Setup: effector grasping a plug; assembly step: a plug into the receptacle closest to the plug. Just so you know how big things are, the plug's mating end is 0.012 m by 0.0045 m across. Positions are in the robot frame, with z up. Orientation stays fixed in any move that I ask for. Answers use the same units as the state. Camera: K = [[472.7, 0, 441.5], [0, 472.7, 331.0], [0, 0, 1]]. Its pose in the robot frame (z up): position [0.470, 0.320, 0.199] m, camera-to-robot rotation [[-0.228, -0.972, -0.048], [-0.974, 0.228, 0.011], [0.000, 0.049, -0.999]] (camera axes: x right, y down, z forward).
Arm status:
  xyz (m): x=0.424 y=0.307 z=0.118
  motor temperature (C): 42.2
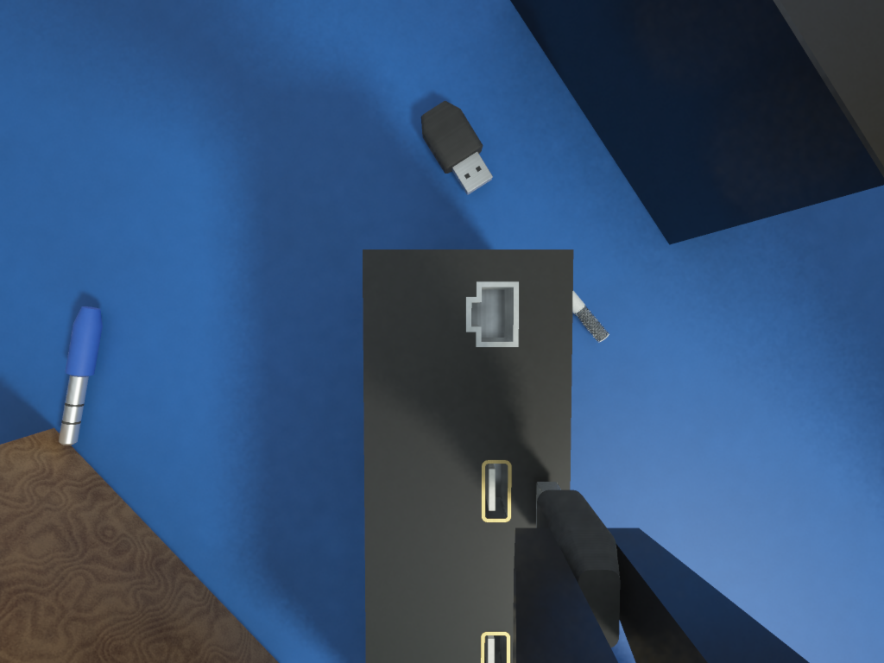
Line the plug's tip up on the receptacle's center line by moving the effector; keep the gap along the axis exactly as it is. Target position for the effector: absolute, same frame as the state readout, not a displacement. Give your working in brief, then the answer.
Now at x=0.424 y=0.307 z=0.118
Move by x=0.006 y=0.010 z=0.000
x: 0.424 + 0.006 = 0.430
y: 0.307 + 0.010 = 0.317
z: 0.118 + 0.000 = 0.118
=> x=0.430 y=0.317 z=0.118

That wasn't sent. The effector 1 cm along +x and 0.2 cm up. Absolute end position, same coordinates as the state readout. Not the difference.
x=0.434 y=0.307 z=0.120
